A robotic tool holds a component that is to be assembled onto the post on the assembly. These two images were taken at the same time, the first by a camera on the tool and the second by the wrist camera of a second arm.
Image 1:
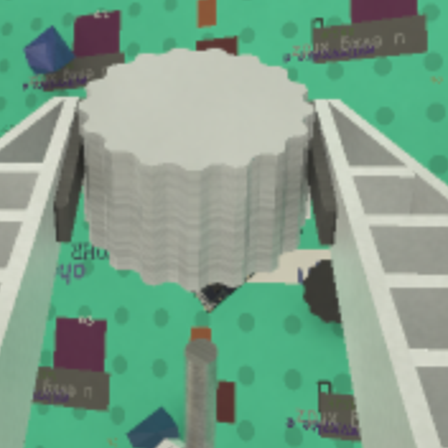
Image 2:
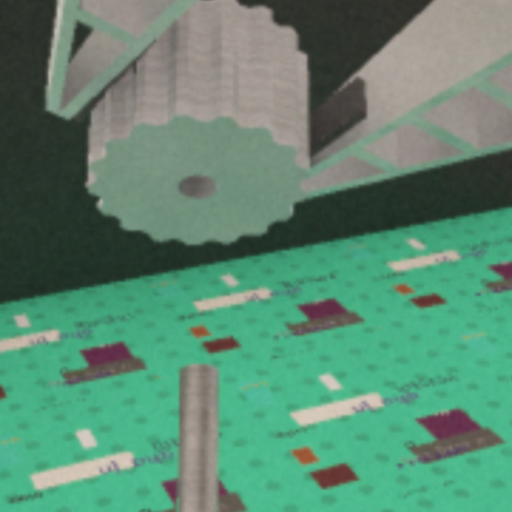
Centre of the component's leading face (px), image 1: (195, 212)
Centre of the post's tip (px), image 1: (201, 351)
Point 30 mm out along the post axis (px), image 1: (203, 194)
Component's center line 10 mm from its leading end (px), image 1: (195, 153)
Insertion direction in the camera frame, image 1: [0.00, 0.90, 0.44]
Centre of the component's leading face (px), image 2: (197, 187)
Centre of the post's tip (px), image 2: (199, 371)
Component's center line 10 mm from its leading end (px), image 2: (198, 124)
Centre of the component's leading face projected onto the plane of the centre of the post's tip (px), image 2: (194, 368)
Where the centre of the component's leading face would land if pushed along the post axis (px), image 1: (193, 353)
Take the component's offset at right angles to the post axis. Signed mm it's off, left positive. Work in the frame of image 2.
0.6 mm
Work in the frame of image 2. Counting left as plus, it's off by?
0.6 mm
